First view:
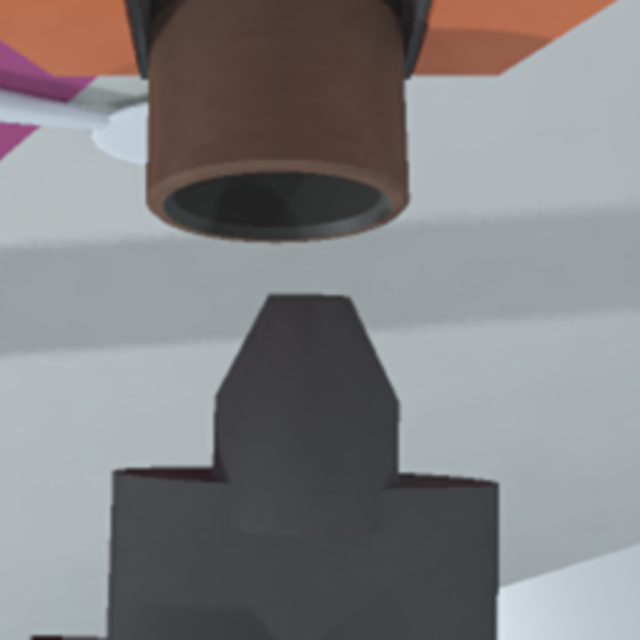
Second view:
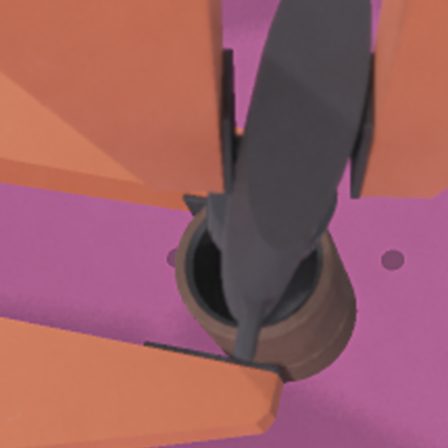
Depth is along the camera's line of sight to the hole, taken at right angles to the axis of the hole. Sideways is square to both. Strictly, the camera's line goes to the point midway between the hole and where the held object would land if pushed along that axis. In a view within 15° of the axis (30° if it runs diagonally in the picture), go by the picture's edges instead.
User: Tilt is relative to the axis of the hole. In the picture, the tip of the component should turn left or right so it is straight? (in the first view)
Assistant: left
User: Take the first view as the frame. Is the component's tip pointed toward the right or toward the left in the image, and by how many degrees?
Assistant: Toward the right, 2°
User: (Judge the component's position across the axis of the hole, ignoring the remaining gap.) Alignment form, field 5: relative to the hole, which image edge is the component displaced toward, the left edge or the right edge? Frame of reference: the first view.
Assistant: Right edge
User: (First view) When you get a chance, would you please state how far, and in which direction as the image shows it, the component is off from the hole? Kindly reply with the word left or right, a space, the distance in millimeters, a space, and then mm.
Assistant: right 2.3 mm
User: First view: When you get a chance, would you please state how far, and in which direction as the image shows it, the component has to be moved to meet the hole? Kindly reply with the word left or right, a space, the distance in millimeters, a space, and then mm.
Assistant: left 2.3 mm
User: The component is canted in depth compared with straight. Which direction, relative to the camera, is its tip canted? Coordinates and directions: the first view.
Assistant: Toward the camera
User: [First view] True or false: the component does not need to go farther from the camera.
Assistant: True
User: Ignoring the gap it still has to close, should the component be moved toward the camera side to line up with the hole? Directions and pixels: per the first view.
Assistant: Yes
